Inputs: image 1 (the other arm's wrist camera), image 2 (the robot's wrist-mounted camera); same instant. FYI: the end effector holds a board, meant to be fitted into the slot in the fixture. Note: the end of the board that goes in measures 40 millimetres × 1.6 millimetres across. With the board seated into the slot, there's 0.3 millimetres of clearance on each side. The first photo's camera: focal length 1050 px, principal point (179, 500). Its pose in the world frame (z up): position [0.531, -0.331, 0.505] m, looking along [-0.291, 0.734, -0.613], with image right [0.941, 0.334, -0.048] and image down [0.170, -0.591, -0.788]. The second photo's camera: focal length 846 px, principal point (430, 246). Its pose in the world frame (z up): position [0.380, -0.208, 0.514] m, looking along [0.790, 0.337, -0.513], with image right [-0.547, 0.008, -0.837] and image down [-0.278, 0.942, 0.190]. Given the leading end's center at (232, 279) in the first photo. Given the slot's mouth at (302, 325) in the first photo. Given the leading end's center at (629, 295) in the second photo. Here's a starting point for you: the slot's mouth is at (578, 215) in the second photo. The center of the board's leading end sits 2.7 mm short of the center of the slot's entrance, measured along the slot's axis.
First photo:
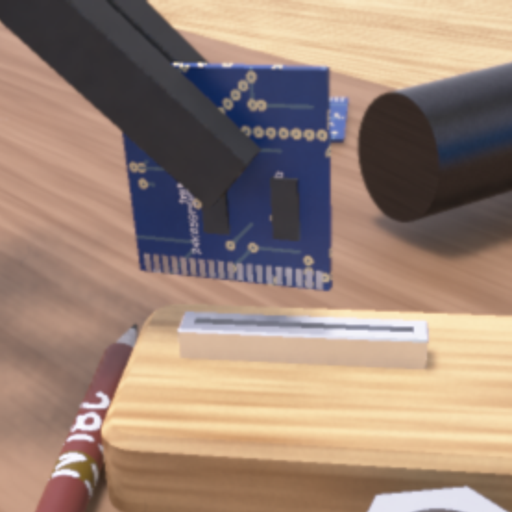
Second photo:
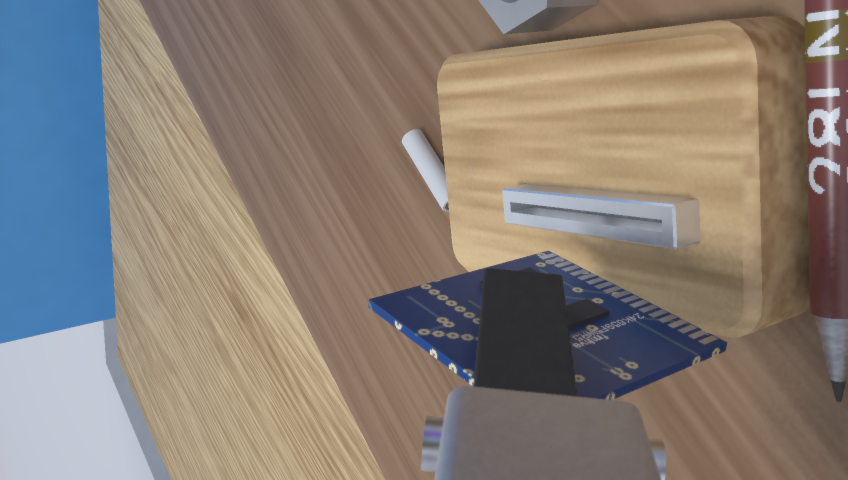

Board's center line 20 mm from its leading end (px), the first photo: (225, 179)
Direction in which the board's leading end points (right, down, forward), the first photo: [0.10, 0.79, 0.60]
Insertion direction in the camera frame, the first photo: [0.05, 0.79, 0.61]
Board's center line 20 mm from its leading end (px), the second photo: (543, 324)
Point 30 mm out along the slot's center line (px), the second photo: (443, 246)
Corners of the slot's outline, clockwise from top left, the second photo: (510, 201), (661, 219), (662, 232), (510, 212)
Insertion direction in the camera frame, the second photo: [0.84, -0.19, 0.51]
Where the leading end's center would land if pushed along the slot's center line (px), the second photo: (640, 292)
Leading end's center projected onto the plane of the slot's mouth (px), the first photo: (233, 292)
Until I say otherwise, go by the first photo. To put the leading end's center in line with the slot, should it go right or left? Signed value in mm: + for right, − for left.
13
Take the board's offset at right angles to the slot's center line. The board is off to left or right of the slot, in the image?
Left
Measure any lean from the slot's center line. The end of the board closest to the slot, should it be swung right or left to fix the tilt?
It should be swung left.
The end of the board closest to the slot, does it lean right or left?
It leans right.
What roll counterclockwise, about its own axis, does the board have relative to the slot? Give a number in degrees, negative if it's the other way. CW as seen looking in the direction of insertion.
-15
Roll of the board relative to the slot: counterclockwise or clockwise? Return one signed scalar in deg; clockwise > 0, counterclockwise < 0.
15
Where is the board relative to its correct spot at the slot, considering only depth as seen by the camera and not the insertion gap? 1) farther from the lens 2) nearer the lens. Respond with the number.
1
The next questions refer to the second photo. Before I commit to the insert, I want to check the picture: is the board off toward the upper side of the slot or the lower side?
It's off toward the lower side in the picture.
